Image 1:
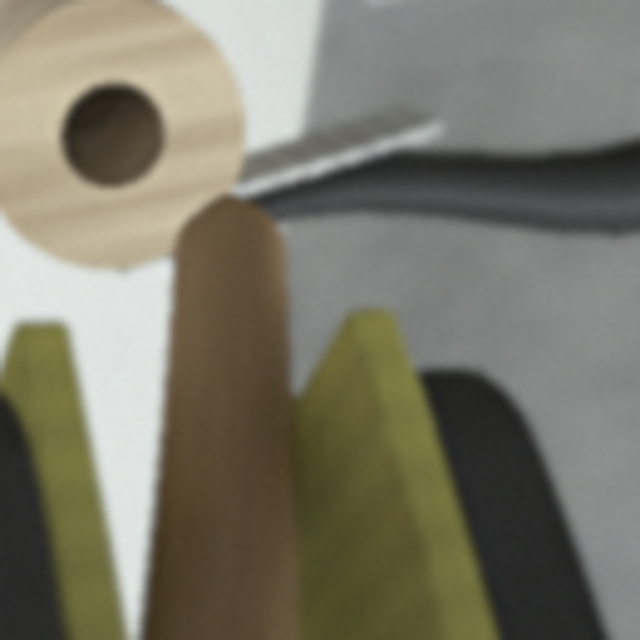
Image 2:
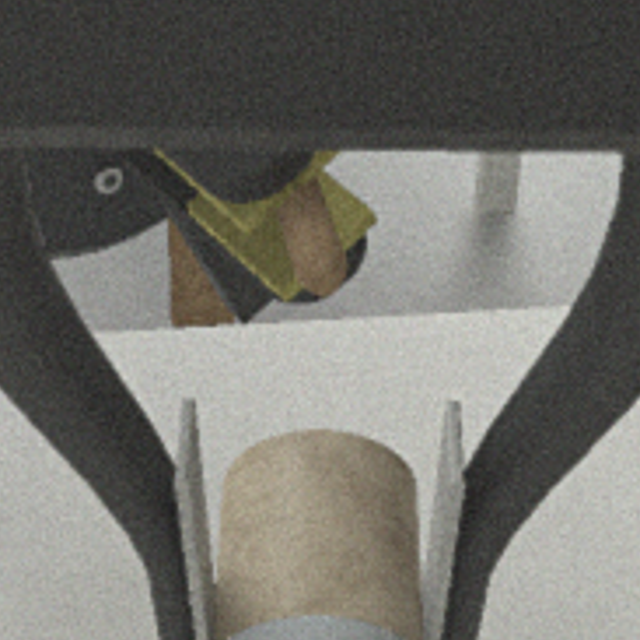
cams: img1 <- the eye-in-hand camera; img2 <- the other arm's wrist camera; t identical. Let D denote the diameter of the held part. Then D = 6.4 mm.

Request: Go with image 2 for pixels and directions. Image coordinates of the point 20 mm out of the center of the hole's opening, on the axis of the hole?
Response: (321, 355)
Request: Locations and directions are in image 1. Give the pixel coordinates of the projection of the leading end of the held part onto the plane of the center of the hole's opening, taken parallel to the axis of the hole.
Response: (146, 119)
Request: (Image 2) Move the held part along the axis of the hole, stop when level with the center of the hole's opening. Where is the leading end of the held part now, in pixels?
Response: (324, 477)
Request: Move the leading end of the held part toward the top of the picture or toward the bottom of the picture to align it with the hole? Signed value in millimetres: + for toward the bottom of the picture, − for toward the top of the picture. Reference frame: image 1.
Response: 1.3
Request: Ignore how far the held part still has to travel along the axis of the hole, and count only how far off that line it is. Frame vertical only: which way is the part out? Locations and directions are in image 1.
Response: Toward the top
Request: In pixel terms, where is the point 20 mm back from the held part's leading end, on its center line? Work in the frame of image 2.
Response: (301, 207)
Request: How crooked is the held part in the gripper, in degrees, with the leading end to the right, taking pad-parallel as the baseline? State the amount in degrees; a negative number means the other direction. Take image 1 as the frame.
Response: 20
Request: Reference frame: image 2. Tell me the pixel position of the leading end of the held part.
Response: (326, 283)
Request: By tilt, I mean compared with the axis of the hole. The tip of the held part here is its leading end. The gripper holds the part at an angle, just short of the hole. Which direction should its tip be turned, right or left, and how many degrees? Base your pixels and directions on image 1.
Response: Left, 11 degrees
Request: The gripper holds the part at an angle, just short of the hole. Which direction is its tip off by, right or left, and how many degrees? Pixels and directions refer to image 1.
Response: Right, 11 degrees
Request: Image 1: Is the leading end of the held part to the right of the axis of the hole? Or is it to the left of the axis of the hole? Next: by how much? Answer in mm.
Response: right, 2.5 mm
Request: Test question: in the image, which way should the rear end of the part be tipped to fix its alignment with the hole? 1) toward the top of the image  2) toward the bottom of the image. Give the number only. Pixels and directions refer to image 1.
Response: 1
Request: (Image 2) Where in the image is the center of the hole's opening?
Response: (319, 493)
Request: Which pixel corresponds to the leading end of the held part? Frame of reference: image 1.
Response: (229, 220)
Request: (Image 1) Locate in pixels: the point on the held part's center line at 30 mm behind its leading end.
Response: (221, 566)
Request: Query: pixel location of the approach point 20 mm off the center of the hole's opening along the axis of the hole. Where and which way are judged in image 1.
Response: (159, 202)
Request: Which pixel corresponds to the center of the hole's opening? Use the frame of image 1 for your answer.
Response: (113, 135)
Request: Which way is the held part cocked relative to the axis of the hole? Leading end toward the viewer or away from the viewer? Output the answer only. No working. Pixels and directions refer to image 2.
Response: toward
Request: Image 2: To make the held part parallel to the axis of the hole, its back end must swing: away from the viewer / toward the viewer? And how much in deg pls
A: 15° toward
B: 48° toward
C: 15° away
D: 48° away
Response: A
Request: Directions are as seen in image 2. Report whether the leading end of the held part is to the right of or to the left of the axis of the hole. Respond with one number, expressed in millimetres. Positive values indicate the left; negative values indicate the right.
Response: -0.4
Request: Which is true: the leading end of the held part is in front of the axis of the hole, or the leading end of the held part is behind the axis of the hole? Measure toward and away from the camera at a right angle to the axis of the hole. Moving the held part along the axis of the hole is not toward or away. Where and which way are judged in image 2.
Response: in front
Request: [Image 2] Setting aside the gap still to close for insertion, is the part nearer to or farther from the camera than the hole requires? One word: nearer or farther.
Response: nearer
